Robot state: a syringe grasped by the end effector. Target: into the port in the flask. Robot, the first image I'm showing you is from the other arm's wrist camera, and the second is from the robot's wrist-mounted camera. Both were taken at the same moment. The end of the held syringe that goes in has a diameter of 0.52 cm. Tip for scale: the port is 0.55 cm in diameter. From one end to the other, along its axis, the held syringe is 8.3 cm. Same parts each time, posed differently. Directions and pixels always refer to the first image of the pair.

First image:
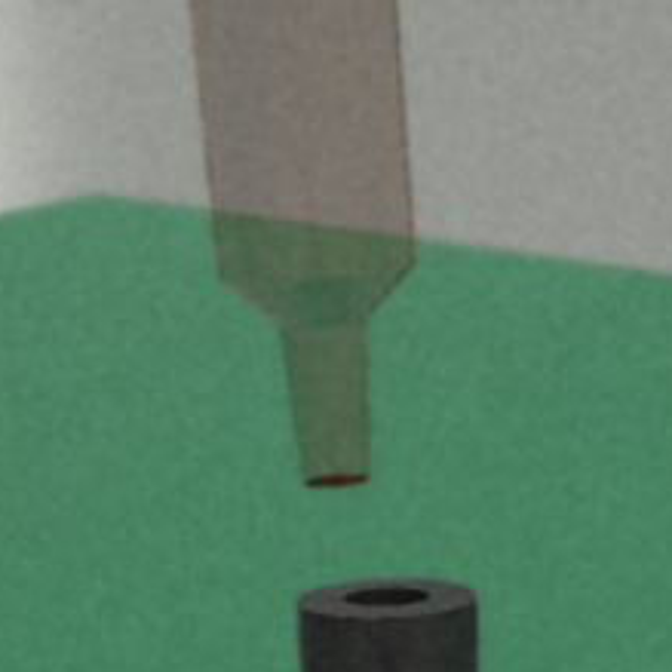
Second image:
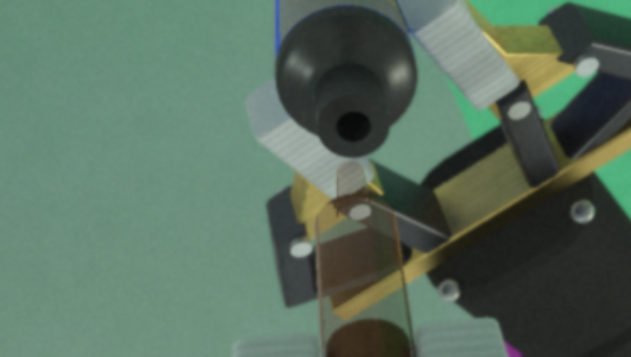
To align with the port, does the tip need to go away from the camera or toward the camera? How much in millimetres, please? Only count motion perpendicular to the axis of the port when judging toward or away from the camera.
Away, 2.1 mm
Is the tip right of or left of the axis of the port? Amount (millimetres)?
Left, 2.7 mm
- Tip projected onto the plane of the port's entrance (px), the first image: (342, 605)

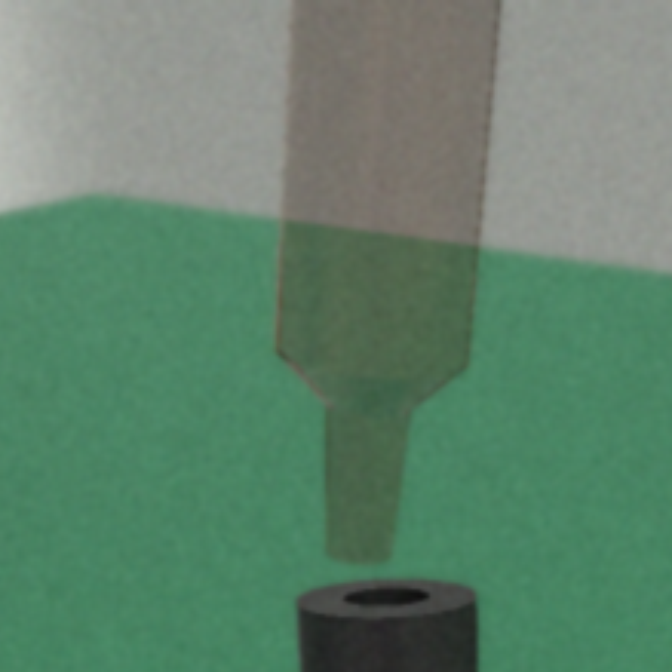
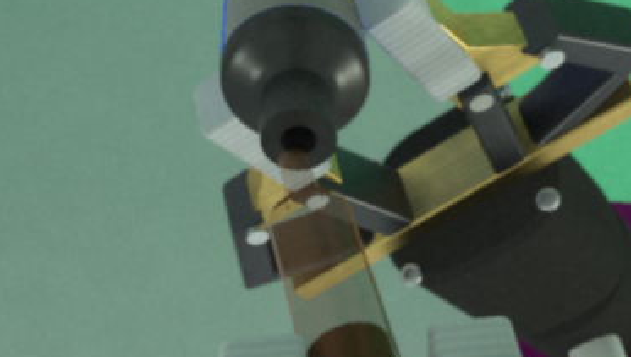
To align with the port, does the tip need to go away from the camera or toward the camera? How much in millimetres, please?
Away, 0.5 mm
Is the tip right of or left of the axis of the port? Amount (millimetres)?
Left, 1.6 mm
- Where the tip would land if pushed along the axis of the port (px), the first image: (360, 599)
